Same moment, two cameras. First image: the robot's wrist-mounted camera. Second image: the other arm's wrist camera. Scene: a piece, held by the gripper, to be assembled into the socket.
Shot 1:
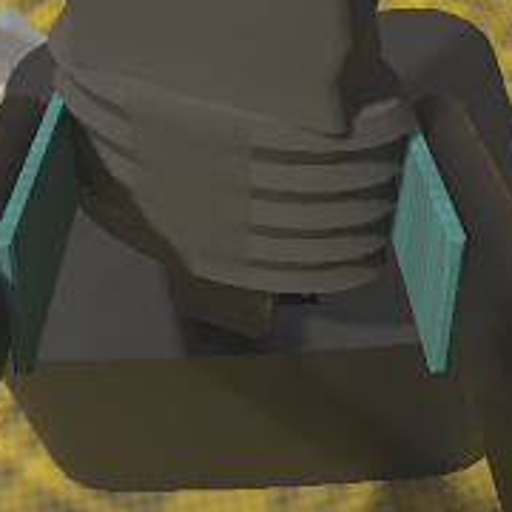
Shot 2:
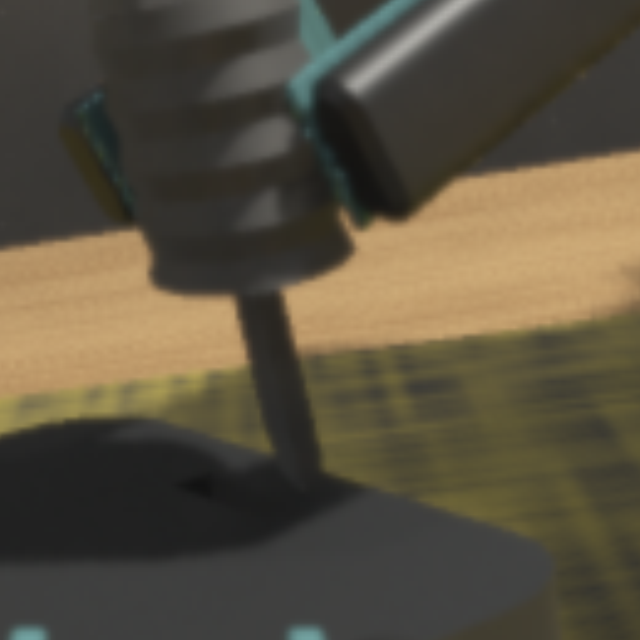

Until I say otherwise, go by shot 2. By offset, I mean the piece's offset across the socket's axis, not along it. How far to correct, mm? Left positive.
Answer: 4.8 mm
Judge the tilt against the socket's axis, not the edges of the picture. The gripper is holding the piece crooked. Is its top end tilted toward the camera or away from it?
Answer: away
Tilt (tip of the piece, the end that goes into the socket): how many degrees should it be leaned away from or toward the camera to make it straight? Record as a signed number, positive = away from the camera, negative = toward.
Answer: 3°
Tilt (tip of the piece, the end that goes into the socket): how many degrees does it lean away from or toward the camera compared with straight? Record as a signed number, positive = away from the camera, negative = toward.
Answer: -3°
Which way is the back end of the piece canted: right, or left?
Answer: It's canted left.
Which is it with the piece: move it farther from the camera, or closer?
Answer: Move it farther from the camera, 1.1 mm.
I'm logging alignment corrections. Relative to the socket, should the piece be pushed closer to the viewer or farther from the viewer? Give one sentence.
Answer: It should be pushed farther from the viewer.
